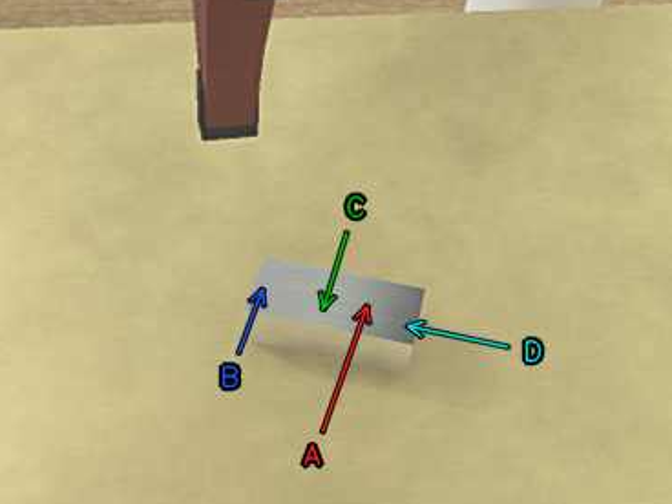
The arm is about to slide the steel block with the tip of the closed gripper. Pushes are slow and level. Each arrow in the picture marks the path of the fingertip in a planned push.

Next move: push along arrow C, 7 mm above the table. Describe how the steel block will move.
It slides, and turns counterclockwise by about 25° (seen from above).
